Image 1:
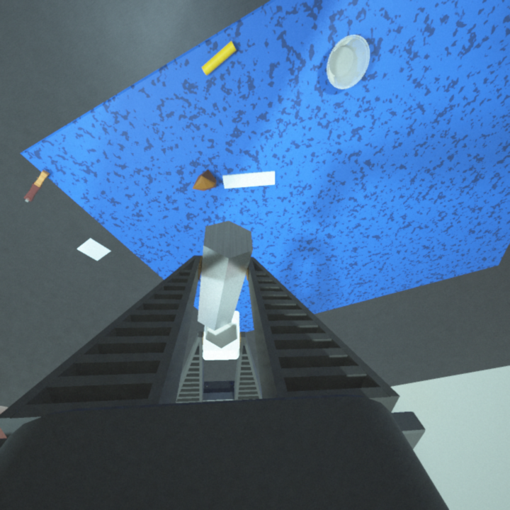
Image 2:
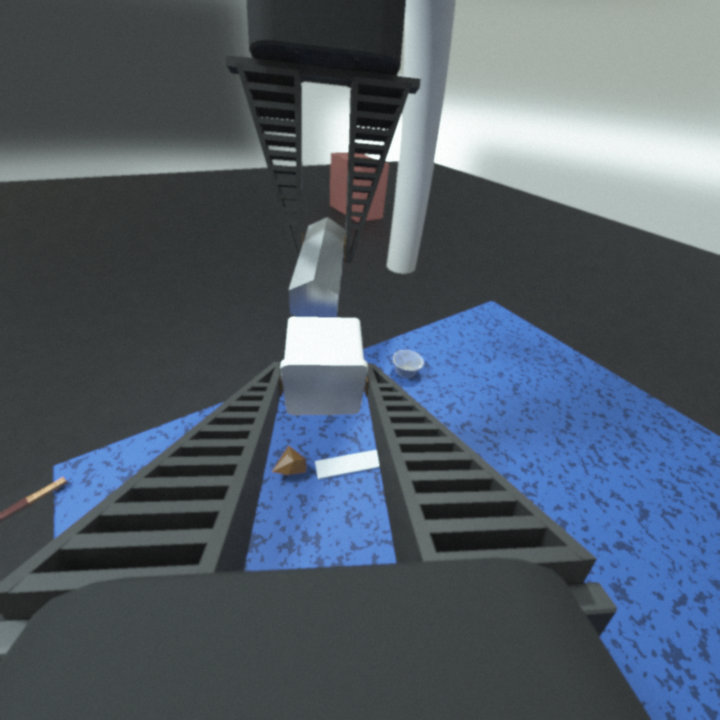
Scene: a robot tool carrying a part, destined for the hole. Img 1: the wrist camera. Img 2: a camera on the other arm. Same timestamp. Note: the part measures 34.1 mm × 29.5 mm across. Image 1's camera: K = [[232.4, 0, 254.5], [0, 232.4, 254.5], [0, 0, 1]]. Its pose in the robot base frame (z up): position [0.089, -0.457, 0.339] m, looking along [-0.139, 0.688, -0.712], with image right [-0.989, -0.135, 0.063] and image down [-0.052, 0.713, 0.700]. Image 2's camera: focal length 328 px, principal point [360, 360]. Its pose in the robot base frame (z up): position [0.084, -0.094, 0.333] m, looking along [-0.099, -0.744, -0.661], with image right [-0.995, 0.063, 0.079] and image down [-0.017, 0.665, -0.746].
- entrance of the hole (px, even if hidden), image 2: [324, 345]
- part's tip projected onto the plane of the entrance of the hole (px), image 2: [312, 348]
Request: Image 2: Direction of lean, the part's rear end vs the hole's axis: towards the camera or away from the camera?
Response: away
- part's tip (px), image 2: [313, 304]
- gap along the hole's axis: 36.5 mm
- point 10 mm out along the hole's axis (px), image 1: [222, 326]
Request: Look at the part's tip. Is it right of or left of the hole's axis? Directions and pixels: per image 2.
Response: left
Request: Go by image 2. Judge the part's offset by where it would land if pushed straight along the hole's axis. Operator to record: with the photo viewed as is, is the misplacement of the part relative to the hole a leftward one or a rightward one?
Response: Leftward
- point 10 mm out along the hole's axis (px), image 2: [324, 331]
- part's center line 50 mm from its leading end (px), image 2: [321, 264]
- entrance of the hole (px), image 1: [221, 329]
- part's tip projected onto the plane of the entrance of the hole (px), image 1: [215, 326]
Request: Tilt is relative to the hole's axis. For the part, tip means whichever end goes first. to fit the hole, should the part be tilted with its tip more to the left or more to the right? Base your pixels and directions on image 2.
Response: right
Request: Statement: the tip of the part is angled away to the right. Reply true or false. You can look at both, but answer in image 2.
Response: false
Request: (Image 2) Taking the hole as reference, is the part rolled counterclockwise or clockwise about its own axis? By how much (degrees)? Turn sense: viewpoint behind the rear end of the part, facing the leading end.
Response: counterclockwise, 0.3°
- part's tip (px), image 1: [215, 312]
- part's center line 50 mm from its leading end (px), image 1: [221, 280]
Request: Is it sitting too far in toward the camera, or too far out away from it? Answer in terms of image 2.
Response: Too far out away from it
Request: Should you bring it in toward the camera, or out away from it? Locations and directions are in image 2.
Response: In toward the camera
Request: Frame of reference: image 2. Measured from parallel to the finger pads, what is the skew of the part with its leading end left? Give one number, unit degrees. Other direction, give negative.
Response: 5.6
